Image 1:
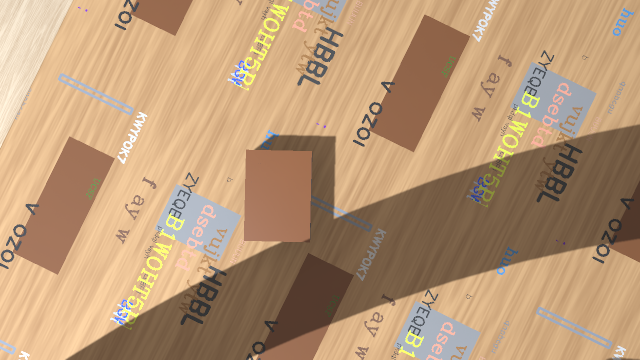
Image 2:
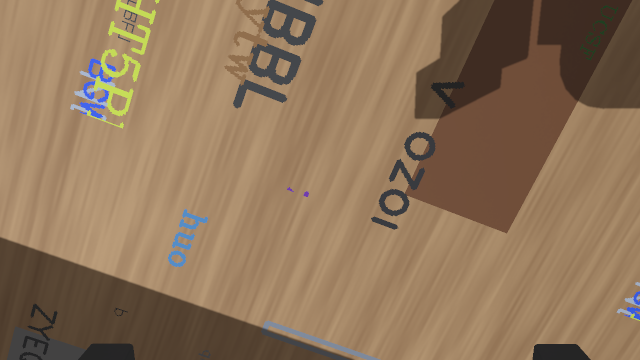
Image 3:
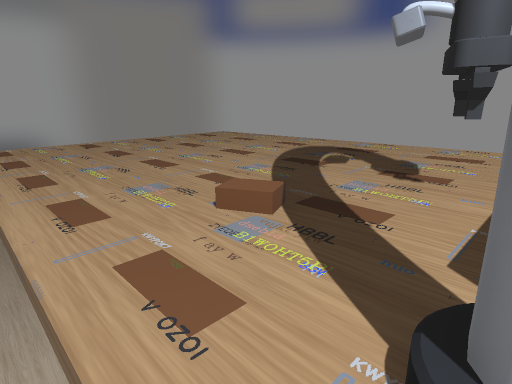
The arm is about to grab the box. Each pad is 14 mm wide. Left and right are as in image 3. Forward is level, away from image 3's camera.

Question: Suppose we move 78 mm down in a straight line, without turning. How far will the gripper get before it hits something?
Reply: All the way
